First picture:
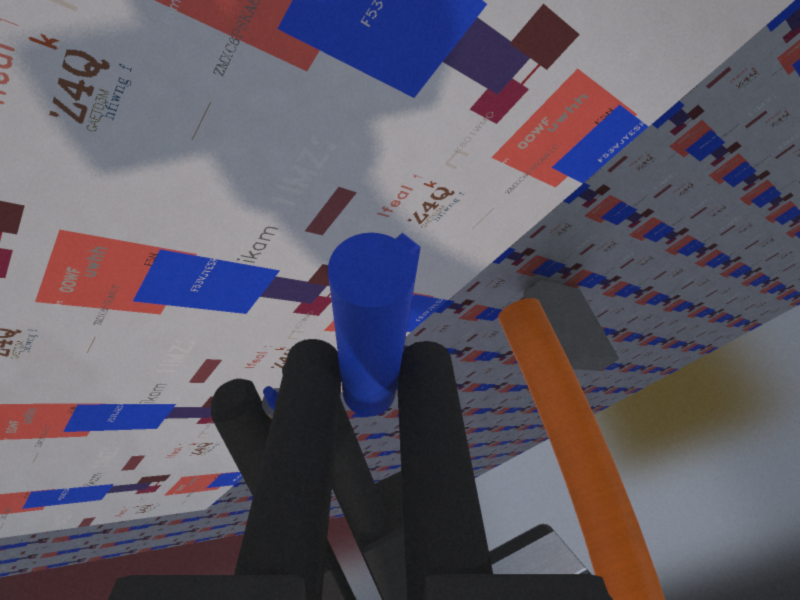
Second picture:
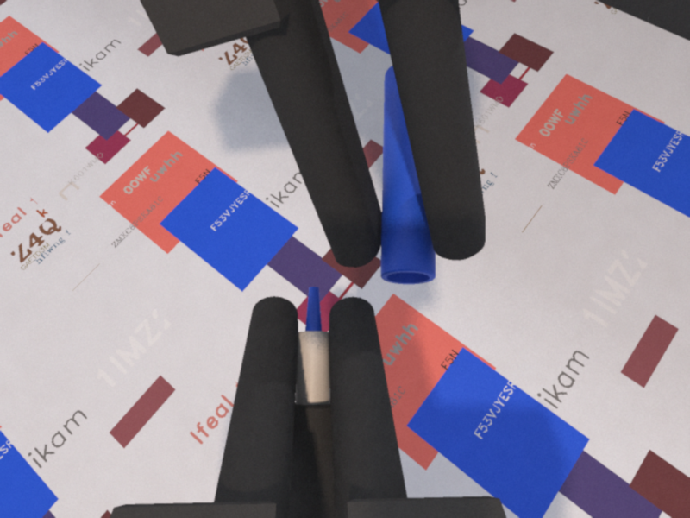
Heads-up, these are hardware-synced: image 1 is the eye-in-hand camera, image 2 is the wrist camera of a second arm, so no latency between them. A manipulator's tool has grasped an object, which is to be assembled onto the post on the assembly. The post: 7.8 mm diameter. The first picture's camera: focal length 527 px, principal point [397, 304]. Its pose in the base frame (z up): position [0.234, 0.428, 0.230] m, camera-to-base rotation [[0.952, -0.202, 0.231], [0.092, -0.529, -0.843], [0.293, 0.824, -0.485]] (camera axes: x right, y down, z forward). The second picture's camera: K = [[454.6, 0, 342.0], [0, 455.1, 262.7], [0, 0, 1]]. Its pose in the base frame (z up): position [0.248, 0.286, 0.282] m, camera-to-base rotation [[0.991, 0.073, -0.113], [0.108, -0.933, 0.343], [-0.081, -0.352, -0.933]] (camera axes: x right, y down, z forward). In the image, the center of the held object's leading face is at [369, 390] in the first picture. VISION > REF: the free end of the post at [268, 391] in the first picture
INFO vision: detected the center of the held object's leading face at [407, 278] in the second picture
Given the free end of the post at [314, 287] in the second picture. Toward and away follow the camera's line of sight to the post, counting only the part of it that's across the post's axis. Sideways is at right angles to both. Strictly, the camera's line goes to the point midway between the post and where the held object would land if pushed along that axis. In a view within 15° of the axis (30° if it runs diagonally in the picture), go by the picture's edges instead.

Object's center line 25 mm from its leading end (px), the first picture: [370, 346]
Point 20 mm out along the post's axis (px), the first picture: [247, 364]
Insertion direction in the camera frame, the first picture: [-0.03, 0.40, 0.92]
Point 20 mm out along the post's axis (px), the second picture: [314, 207]
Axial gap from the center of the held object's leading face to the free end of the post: 0.5 mm
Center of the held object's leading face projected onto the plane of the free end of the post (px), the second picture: [408, 280]
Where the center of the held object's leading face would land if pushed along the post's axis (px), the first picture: [369, 391]
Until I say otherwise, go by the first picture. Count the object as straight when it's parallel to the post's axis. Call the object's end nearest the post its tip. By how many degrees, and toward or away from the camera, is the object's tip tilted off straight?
3 degrees, toward the camera.
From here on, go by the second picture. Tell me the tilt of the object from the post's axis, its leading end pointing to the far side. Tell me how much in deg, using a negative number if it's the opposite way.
-3
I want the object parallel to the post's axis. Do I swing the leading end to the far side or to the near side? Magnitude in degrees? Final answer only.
Far side, 3°
